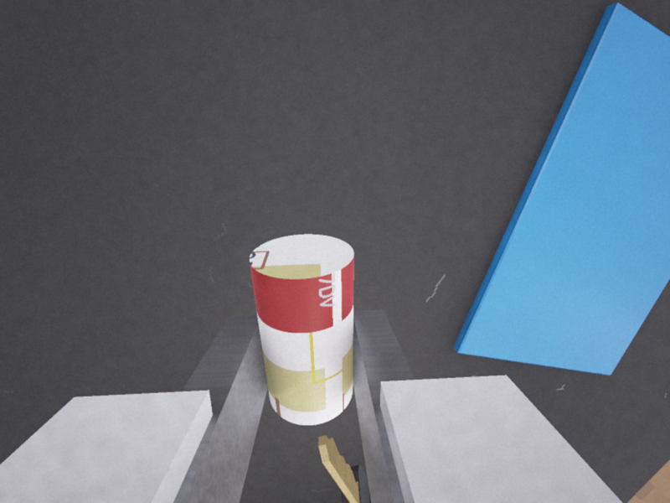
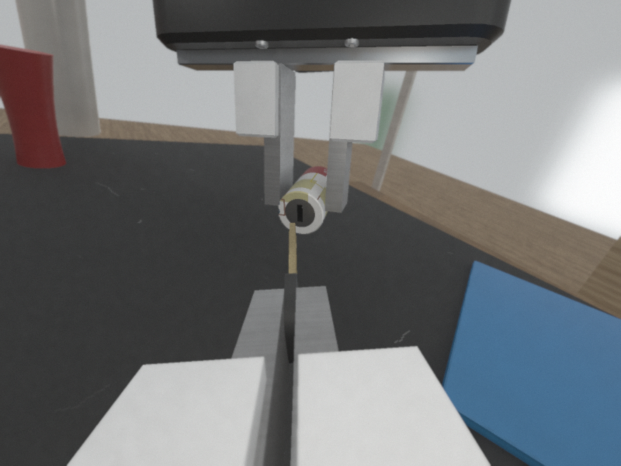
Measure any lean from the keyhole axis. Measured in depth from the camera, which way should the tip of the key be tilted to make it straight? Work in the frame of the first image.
Away from the camera
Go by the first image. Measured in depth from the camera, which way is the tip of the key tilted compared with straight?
Toward the camera
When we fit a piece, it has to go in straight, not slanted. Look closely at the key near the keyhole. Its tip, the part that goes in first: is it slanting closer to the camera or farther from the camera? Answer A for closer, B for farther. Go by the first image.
A
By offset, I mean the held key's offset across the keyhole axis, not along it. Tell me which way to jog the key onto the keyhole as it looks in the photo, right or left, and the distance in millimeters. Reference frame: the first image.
Left, 2.0 millimeters
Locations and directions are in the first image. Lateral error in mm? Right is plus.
2.0 mm
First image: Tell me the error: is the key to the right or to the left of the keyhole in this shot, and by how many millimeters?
To the right, 2.0 millimeters
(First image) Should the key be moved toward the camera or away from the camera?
away from the camera
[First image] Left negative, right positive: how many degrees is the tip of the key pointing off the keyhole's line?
-18°
